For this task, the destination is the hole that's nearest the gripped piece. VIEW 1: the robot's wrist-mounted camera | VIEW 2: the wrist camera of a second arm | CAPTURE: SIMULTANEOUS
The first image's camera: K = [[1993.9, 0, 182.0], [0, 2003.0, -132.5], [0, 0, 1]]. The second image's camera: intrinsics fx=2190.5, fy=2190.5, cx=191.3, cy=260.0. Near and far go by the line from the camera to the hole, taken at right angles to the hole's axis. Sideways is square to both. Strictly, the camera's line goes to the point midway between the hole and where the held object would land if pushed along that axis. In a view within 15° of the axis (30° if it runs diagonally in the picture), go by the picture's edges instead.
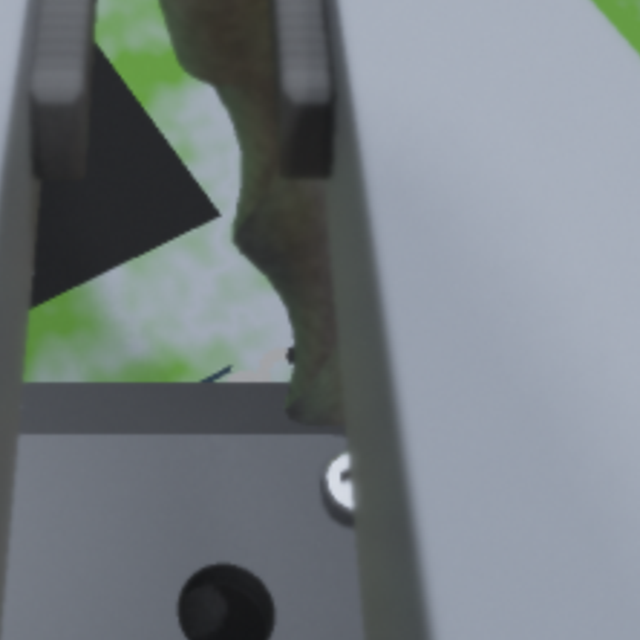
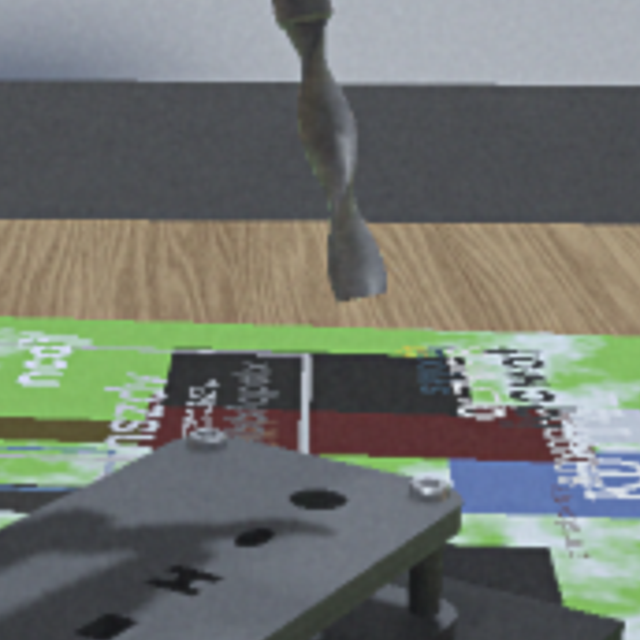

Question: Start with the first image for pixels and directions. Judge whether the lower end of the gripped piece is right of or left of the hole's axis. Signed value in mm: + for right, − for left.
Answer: 2.1
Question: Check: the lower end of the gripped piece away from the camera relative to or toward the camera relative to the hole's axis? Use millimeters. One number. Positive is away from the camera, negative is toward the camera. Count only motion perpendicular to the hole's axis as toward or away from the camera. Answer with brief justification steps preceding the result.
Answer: The first image: bottom at (338, 404), hole at (226, 612)
The second image: bottom at (361, 297), hole at (317, 499)
Let g be the gap along the axis, d the offset away from the first image's camera, and s the offset to the right in the first image
s ≈ 2.1 mm
In the first image it looks 17.0 mm out along the axis: 0.41 g + 0.91 d - 0.01 s = 17.0
In the second image it looks 28.7 mm out along the axis: 0.94 g + 0.2 d - 0.29 s = 28.7
Solving: g = 30.1 mm, d = 5.2 mm
Answer: 5.2
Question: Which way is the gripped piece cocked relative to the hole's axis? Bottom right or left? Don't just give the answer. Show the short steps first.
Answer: Bottom at (338, 404)
30 mm back along its center line: (267, 146)
If it were straight, that would be at (429, 183)
The difference has a component of 164.5 px left
At about 15.27 px/mm, that's 164.5 / 15.27 = 10.8 mm
Its top leans asin(10.8 / 30) = 21° that way, so its bottom points right
Answer: right
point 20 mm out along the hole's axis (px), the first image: (266, 508)
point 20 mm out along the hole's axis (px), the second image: (322, 368)
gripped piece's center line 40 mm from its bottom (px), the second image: (305, 23)
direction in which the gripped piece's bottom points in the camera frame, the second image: [0.20, 0.98, -0.05]
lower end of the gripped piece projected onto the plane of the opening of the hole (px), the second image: (354, 498)
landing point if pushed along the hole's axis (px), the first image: (269, 570)
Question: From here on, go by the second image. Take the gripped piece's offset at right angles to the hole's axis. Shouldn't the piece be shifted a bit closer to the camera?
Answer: Yes
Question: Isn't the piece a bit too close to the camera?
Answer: No
